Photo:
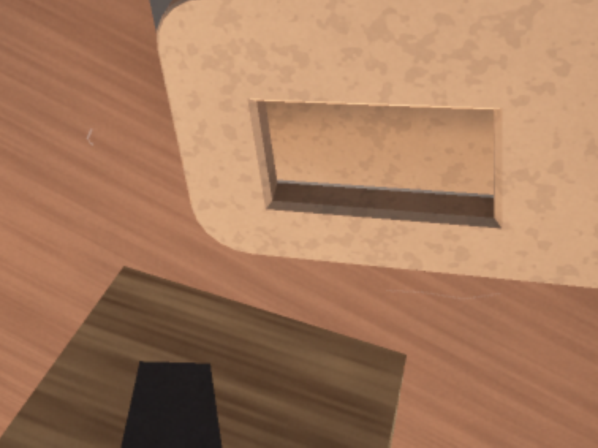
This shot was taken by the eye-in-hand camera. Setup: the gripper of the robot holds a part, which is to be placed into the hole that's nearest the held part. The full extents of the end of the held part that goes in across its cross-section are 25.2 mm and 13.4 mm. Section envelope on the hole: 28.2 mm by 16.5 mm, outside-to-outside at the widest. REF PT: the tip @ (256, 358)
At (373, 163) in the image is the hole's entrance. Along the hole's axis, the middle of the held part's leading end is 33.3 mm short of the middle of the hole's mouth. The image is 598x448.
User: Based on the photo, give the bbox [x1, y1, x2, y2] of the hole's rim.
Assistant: [254, 104, 494, 222]
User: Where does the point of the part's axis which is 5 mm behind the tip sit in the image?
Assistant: (237, 401)
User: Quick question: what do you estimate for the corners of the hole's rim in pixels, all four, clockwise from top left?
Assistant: (254, 104), (494, 114), (494, 222), (270, 205)
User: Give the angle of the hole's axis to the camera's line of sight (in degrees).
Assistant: 41
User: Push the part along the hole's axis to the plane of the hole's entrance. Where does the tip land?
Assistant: (315, 126)
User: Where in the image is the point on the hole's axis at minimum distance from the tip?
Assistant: (336, 408)
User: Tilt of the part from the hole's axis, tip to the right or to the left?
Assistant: Right
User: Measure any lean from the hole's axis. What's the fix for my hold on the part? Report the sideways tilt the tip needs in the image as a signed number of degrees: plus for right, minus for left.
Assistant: -6°
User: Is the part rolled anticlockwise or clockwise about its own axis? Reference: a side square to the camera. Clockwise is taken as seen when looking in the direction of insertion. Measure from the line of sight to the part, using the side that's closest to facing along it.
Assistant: Anticlockwise
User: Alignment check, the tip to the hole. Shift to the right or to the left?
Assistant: Right
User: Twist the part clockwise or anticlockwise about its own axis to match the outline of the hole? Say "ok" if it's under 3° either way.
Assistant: Anticlockwise
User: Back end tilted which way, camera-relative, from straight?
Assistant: Toward the camera.
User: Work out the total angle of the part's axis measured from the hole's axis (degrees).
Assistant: 10
